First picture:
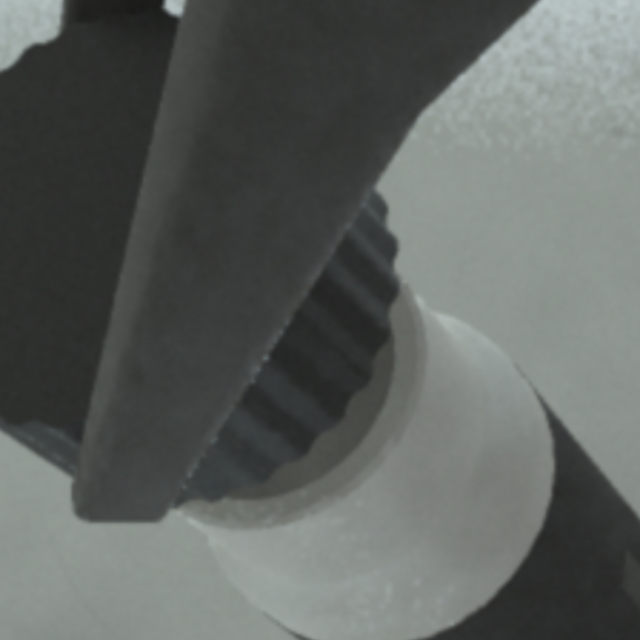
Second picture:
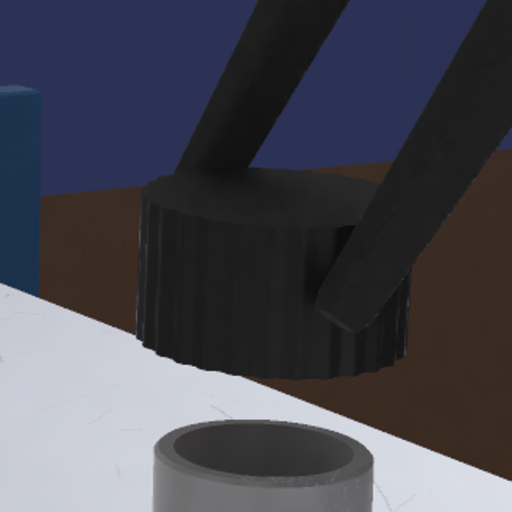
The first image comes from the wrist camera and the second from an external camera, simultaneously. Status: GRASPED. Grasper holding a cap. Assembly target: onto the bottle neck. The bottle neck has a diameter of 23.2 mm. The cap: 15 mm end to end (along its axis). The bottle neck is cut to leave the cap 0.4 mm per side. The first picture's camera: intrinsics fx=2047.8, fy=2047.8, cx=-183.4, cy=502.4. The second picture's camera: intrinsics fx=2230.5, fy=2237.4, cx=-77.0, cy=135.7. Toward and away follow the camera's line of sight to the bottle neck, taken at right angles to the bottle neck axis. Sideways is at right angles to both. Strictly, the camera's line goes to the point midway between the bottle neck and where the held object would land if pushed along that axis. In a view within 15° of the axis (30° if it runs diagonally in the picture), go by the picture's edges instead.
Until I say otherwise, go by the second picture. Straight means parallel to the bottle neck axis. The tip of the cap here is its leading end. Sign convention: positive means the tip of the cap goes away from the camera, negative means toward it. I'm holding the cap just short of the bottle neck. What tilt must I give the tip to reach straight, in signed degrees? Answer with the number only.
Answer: -2
